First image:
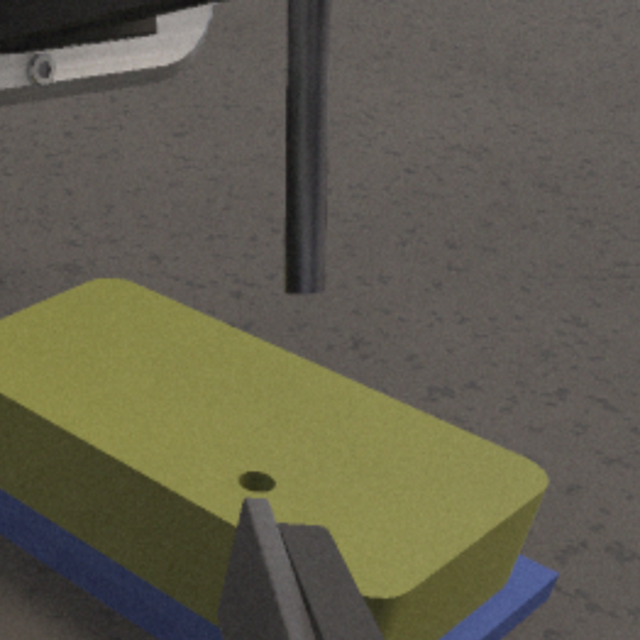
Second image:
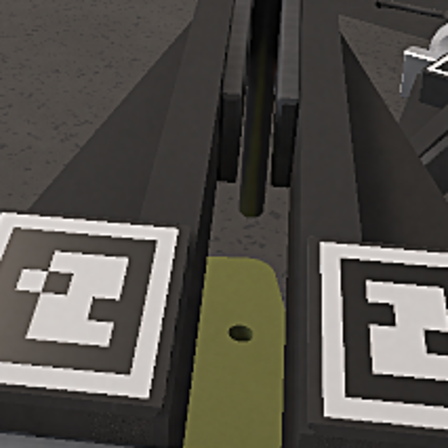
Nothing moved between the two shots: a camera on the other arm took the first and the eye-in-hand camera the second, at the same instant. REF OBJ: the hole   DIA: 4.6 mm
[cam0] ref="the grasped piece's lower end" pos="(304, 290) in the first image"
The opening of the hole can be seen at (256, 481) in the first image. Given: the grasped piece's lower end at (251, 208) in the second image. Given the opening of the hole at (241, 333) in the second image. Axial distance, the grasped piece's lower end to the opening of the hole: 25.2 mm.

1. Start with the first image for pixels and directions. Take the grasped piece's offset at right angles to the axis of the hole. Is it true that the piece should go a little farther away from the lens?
No
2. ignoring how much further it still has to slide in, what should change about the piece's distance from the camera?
make it closer
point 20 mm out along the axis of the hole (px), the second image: (254, 235)
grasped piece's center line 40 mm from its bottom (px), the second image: (267, 10)
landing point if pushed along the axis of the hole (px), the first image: (262, 477)
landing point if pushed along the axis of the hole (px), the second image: (234, 333)
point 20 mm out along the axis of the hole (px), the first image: (289, 336)
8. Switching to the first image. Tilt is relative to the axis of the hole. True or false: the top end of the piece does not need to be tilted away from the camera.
True
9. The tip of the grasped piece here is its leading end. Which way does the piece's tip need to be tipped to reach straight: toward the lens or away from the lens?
Away from the lens, by 14°.
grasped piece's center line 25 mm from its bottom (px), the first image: (308, 45)
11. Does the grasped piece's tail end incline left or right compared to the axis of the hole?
left
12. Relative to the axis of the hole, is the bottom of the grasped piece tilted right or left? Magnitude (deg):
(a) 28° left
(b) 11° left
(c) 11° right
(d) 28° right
c
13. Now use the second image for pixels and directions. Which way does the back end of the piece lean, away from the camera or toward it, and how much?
Toward the camera, 18 degrees.
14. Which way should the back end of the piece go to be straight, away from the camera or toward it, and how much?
Away from the camera, 18 degrees.
